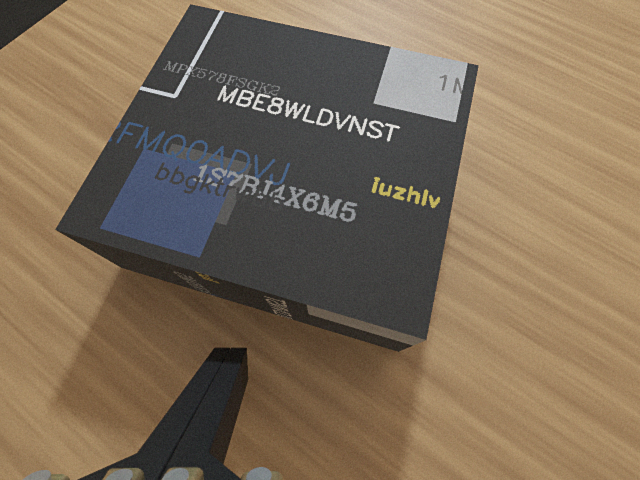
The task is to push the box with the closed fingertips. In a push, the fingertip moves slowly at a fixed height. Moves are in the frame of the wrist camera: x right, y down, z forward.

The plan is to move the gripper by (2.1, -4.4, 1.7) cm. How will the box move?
It slides, and turns counterclockwise by about 10° (seen from above).

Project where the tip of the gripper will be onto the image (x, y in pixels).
(294, 238)

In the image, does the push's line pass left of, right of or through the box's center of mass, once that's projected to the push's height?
Right of it

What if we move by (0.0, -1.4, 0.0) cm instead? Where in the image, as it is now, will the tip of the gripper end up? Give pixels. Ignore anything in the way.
(230, 323)
